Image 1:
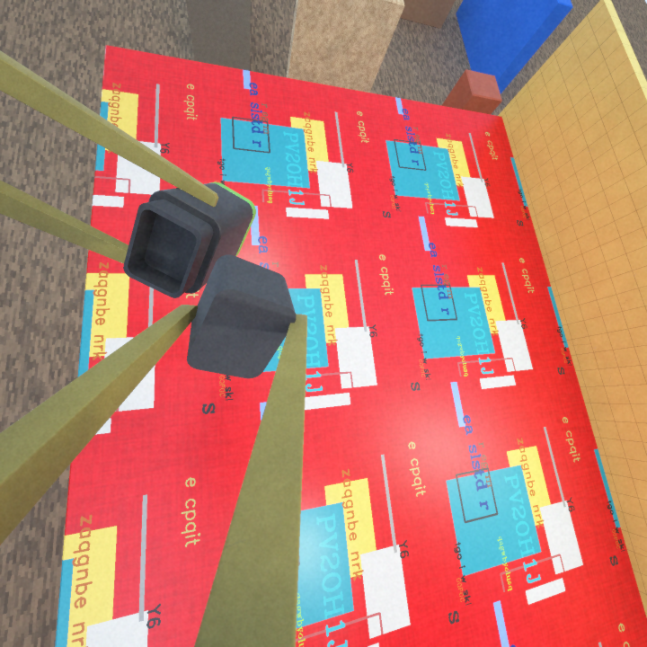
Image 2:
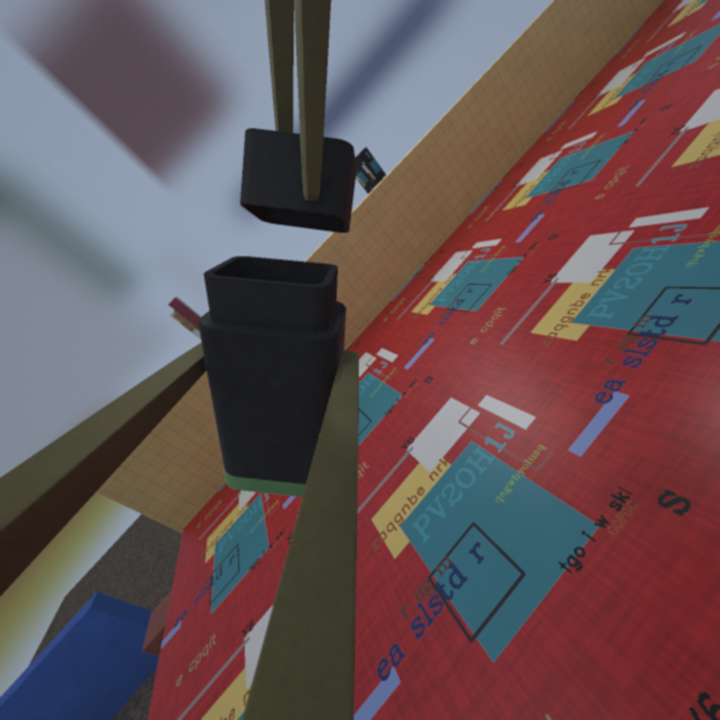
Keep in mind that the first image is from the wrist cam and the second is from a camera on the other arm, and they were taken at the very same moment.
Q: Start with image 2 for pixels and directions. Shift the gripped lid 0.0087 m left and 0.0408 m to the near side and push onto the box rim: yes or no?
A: No. Swing the gripped lid's tail end 7.3 deg left and 19.1 deg to the near side, pivoting on its leading end. Then make that move, and push it straight on.
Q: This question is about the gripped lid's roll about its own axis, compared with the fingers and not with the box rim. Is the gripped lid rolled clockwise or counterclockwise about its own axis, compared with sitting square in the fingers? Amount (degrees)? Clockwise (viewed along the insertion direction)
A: 28.0 deg clockwise
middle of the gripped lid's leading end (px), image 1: (239, 301)
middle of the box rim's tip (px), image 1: (161, 254)
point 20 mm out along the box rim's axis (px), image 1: (135, 267)
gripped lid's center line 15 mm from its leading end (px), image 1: (240, 322)
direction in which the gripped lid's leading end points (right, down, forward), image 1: [-0.25, -0.63, 0.74]
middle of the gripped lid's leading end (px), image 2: (298, 219)
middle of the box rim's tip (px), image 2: (276, 269)
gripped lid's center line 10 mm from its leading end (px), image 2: (301, 194)
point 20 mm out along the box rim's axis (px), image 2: (273, 203)
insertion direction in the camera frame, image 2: [-0.08, 0.87, 0.49]
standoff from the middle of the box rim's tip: 0.0105 m
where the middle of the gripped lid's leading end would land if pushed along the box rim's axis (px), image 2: (299, 245)
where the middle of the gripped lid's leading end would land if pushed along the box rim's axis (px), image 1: (245, 293)
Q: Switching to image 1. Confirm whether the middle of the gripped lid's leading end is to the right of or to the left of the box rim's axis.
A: right
